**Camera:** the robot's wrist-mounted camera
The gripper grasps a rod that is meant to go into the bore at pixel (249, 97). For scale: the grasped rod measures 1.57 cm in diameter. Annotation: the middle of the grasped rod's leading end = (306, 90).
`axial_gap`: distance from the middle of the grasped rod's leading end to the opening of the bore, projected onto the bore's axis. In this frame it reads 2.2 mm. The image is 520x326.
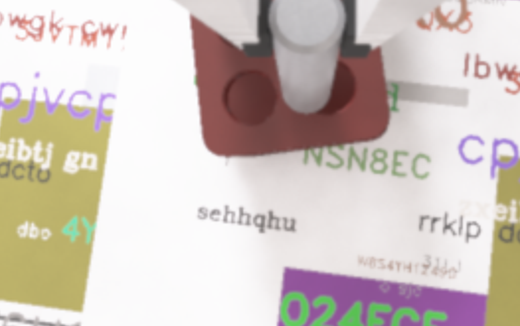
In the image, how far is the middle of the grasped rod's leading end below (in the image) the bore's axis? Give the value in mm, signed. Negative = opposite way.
-2
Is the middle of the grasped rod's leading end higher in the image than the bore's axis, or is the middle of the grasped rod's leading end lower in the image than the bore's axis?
Higher
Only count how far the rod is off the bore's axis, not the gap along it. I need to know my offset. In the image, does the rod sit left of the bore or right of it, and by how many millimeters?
Right of it, 19 mm
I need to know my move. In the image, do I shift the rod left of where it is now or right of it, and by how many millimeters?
Left of it, 19 mm
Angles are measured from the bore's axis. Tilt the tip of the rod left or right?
Right
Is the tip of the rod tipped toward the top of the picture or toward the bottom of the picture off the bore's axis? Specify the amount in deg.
4 deg down
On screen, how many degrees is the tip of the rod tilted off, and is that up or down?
4°, down
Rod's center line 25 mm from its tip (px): (306, 76)
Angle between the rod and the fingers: 0 deg
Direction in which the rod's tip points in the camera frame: [-0.01, 0.22, 0.98]
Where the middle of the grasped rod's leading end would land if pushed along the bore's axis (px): (306, 90)
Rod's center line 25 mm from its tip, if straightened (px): (297, 82)
